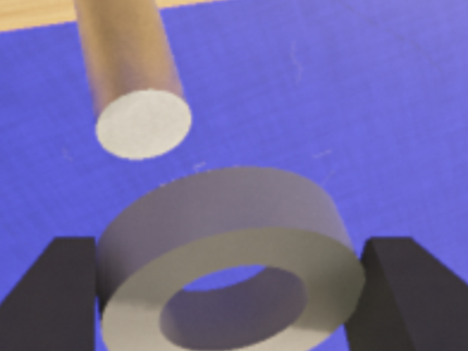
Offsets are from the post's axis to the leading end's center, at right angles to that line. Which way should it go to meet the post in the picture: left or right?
Left
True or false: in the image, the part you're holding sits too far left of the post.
False
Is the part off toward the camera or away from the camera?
toward the camera
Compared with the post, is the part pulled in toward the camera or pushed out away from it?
Pulled in
